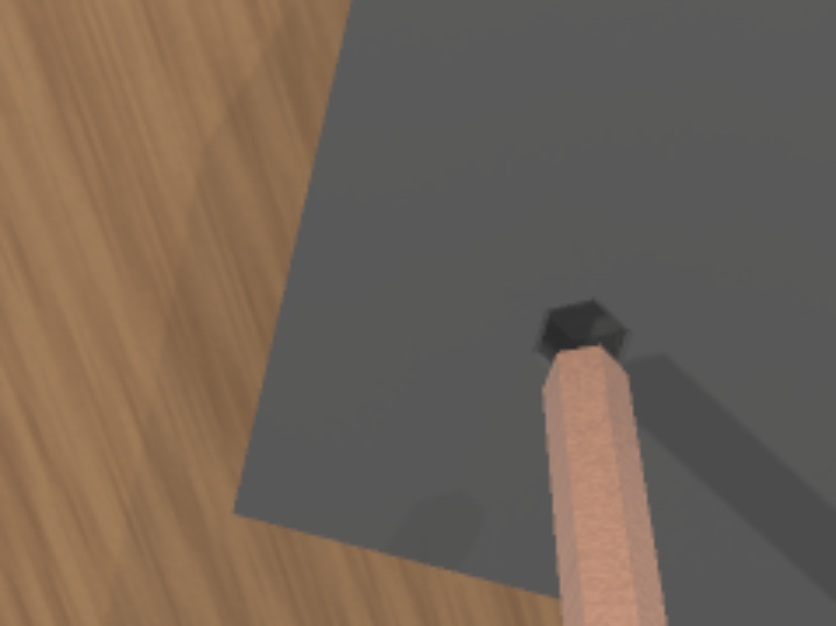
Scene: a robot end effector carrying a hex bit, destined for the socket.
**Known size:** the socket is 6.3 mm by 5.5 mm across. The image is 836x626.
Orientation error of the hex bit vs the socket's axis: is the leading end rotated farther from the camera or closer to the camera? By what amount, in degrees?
Closer, 0.2 degrees
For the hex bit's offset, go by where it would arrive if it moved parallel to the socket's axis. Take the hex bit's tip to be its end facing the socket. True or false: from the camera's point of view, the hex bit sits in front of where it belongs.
True
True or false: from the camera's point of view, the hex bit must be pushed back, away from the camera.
True
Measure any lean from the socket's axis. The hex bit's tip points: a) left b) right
a
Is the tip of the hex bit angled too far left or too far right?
Too far left
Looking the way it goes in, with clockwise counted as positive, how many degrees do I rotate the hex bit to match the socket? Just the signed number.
-4.9
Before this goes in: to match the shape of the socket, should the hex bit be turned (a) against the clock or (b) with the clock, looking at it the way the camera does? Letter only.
a
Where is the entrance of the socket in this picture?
[581, 344]
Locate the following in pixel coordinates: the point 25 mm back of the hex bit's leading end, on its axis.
[609, 583]
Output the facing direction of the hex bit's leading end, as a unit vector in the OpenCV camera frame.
[0.00, -0.49, 0.87]
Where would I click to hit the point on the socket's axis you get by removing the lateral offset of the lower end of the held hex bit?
[576, 400]
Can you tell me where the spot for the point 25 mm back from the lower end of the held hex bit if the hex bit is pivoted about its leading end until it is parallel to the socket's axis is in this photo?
[565, 578]
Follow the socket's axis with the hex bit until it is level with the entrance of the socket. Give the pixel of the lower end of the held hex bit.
[589, 323]
